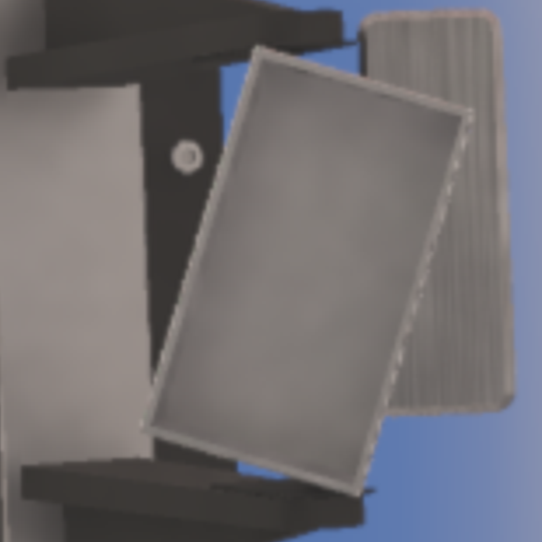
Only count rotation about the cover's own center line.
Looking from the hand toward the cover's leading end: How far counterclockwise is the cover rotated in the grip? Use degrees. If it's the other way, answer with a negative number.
19
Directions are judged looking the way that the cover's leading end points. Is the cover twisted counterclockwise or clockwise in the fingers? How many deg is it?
Counterclockwise, 19 deg
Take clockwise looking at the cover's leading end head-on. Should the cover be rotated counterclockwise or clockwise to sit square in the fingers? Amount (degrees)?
Counterclockwise, 19 deg
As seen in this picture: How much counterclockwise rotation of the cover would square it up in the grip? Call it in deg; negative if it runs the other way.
19
